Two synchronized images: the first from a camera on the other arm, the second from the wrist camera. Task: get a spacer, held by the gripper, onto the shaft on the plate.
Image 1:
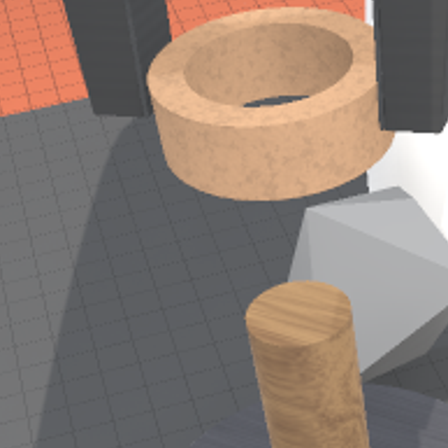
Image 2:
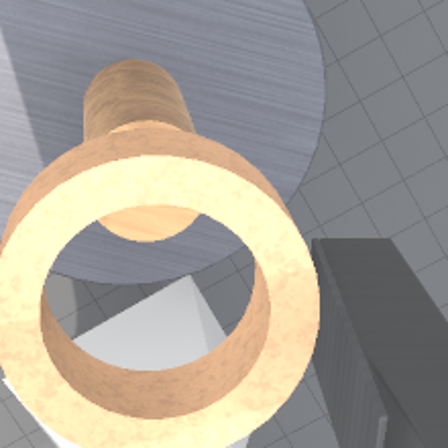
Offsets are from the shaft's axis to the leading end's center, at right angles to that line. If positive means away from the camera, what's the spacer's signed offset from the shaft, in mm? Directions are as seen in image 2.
+1.0 mm
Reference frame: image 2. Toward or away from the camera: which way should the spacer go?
Toward the camera
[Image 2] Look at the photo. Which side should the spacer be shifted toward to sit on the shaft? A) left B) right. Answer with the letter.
B
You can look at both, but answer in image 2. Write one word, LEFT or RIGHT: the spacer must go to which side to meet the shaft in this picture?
RIGHT
